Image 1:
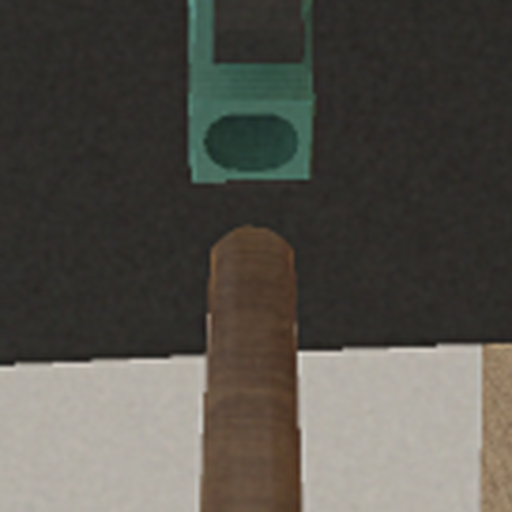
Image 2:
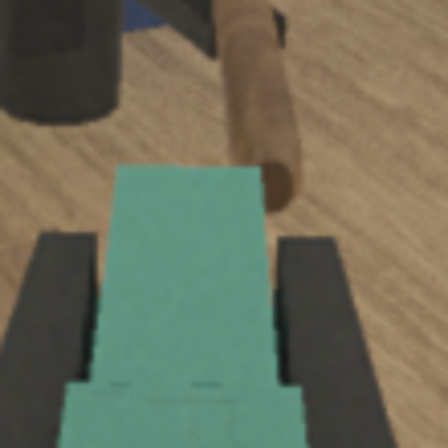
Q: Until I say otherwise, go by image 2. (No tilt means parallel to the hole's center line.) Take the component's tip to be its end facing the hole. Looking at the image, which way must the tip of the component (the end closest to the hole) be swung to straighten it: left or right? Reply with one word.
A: left

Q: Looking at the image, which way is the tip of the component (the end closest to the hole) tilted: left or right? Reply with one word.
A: right

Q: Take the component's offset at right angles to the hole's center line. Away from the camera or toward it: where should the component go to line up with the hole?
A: Toward it

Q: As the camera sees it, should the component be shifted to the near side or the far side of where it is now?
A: the near side

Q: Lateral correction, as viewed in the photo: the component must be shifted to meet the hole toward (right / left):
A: Left
